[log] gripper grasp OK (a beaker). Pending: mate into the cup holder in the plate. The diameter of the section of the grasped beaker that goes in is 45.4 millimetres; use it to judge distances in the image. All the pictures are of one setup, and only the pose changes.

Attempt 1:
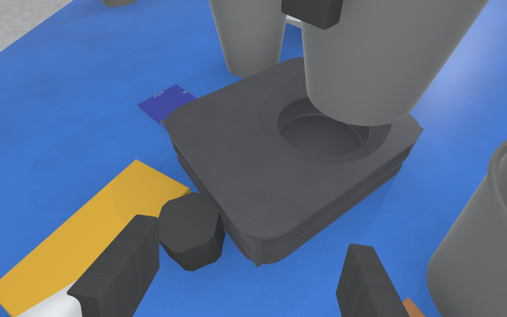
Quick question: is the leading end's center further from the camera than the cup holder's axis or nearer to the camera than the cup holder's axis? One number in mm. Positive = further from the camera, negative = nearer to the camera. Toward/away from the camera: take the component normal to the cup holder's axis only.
-8
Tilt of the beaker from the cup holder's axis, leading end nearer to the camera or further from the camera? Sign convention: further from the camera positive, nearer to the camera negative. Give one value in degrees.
3
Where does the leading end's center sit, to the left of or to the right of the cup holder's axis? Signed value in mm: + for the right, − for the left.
13

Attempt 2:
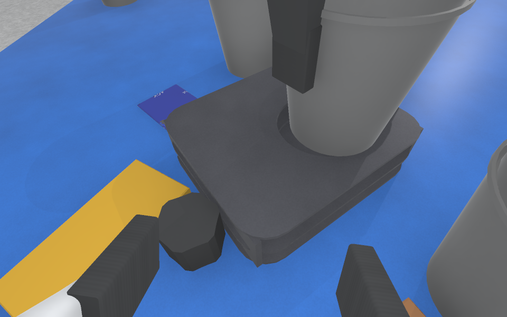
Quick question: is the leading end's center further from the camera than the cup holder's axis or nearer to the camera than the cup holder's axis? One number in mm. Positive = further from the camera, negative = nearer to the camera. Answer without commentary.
-3
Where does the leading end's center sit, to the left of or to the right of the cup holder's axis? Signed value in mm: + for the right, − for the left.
5

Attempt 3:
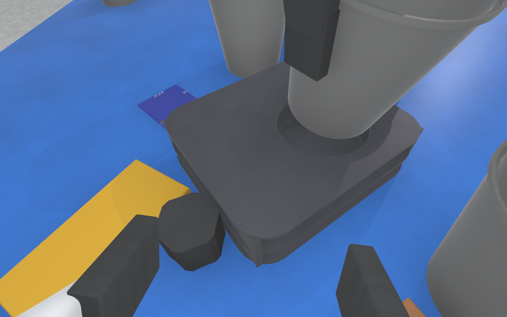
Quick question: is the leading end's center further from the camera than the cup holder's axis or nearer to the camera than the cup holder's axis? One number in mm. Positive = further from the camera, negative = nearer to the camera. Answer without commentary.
3
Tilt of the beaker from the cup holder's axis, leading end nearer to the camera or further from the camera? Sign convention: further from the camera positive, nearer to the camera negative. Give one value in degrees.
8
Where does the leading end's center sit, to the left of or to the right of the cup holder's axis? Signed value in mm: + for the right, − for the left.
2

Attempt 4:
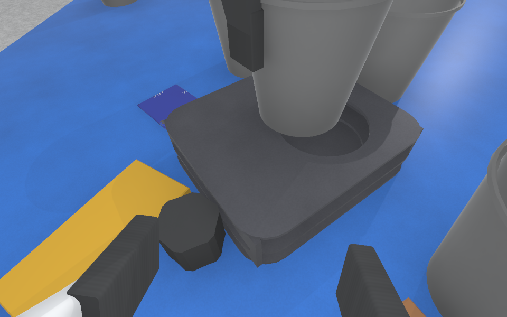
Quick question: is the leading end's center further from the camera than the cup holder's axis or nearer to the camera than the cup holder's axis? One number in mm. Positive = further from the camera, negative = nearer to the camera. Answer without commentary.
8
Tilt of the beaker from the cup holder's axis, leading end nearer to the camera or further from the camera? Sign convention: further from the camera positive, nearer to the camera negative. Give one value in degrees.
-1
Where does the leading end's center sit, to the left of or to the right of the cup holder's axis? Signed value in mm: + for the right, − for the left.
-14

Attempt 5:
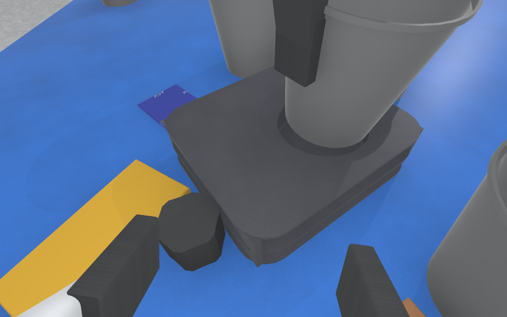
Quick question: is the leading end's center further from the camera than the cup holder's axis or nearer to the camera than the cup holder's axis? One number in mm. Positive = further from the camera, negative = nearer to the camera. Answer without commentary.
3
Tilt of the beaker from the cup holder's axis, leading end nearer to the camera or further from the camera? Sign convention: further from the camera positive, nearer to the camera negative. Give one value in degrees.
3
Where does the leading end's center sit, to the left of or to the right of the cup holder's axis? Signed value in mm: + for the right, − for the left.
2

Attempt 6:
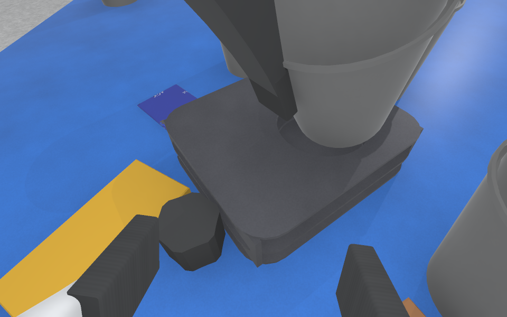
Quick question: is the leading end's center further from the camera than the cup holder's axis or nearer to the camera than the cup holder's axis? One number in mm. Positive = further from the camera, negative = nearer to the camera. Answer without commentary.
3
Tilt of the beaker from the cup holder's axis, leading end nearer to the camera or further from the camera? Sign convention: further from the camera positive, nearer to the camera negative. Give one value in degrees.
18
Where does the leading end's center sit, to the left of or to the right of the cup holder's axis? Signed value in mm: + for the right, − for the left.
7

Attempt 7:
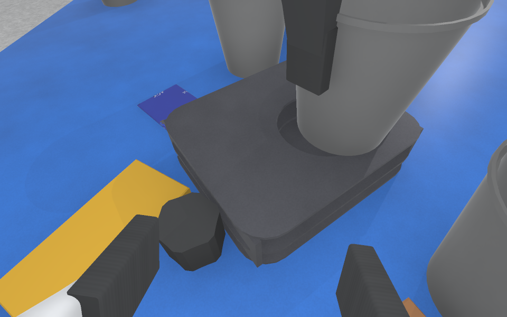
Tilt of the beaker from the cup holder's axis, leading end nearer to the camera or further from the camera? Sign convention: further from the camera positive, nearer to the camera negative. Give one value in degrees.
1
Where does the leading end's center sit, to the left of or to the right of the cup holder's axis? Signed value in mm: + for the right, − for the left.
9

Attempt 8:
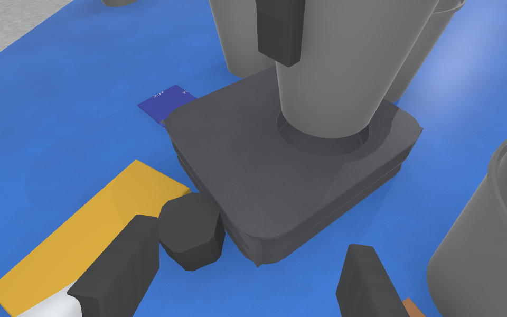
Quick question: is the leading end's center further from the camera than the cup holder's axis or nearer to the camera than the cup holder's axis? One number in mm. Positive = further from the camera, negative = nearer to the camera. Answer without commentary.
0
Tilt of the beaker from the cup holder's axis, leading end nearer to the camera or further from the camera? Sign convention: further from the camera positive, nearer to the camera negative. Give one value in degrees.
0
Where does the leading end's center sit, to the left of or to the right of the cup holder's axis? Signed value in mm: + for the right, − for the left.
0
